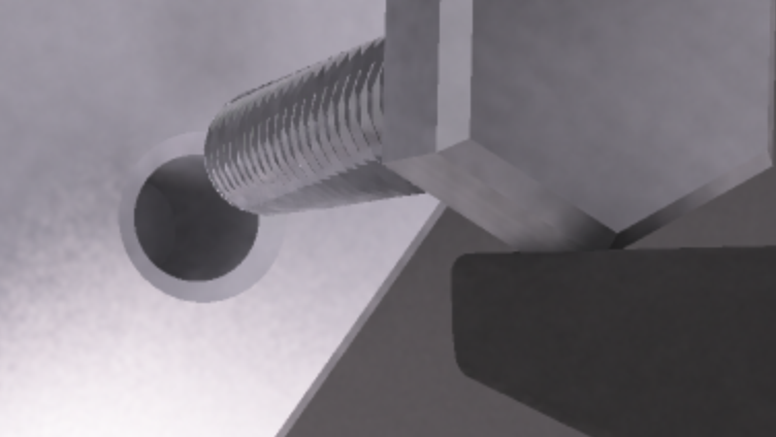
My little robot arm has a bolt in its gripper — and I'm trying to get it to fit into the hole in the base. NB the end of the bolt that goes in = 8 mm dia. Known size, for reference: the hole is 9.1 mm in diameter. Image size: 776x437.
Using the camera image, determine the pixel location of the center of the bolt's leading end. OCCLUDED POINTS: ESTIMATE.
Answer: (263, 153)
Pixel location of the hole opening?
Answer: (202, 217)
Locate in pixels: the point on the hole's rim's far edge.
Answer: (264, 204)
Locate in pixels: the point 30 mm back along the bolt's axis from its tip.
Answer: (511, 85)
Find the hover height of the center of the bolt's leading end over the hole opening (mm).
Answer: 11 mm
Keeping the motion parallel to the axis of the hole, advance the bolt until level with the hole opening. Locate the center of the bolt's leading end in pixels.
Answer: (208, 167)
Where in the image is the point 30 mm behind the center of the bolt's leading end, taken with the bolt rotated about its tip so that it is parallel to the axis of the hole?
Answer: (520, 85)
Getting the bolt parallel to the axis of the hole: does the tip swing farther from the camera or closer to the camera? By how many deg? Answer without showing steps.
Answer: closer, 1°
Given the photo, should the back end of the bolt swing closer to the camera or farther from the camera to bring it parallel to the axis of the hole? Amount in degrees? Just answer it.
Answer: farther, 1°
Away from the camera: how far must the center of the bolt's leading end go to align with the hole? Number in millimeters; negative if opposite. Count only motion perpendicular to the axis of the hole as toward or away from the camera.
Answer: -1
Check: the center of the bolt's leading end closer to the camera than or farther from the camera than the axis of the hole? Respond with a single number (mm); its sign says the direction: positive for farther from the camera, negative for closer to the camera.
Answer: 1
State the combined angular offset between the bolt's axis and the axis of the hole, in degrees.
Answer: 1°
